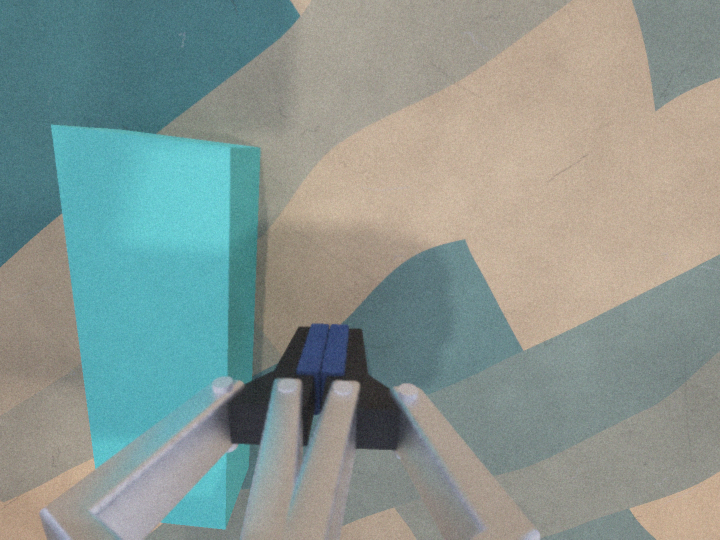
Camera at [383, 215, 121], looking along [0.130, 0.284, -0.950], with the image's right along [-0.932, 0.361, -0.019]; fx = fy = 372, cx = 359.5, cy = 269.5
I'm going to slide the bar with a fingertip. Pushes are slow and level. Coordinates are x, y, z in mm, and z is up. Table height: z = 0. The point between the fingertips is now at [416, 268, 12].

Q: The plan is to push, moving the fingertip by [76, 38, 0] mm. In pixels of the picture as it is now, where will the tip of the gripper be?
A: [186, 485]

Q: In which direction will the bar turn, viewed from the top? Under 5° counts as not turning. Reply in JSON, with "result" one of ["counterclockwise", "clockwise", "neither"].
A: {"result": "clockwise"}
